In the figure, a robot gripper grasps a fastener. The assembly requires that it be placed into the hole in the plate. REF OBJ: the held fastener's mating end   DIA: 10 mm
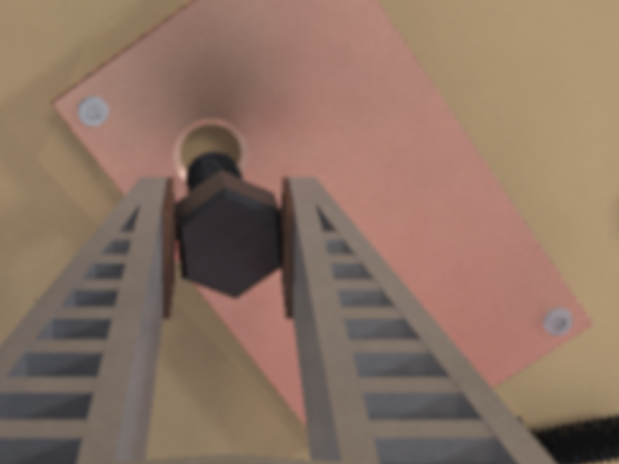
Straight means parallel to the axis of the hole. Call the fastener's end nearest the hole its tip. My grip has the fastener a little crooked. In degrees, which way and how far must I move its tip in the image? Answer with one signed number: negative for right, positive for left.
-3°

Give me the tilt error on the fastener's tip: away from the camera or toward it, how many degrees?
Toward the camera, 2°

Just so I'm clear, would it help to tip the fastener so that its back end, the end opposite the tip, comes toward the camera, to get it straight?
Yes
